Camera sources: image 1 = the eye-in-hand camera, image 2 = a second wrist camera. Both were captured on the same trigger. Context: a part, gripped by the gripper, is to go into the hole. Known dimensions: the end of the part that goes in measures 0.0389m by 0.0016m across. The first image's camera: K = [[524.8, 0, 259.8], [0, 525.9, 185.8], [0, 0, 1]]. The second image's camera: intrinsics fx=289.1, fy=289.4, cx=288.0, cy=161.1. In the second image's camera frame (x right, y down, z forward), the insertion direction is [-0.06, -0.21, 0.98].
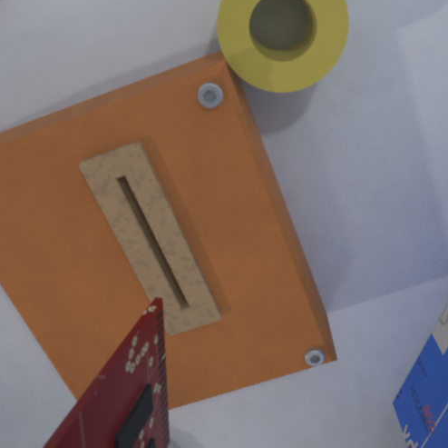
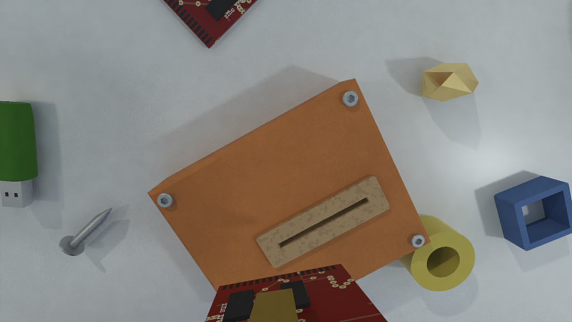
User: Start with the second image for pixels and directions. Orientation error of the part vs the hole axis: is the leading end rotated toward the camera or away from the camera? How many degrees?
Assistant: Away, 13.5°
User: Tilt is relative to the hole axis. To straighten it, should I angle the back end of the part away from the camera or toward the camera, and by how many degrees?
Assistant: Away from the camera, 13.5 degrees
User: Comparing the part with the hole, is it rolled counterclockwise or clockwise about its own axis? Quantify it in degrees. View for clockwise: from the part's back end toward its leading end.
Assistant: Clockwise, 20.6°
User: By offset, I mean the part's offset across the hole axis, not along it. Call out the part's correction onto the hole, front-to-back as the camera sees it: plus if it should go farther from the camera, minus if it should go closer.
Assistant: -2.8 mm
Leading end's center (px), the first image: [163, 373]
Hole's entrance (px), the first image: [154, 247]
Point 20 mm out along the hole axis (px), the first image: [140, 293]
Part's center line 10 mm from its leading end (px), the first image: [144, 405]
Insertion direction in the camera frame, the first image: [-0.03, -0.39, 0.92]
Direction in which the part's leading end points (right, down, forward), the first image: [0.21, -0.33, 0.92]
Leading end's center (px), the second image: [281, 276]
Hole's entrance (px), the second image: [323, 223]
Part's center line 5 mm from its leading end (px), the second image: [282, 283]
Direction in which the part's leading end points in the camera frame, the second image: [-0.08, 0.03, 1.00]
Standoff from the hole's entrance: 23.8 mm
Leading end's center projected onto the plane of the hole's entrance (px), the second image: [278, 241]
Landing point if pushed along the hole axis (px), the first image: [176, 308]
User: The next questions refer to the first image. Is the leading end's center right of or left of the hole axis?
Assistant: Right
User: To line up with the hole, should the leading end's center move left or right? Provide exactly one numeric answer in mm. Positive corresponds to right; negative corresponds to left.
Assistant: -9.1
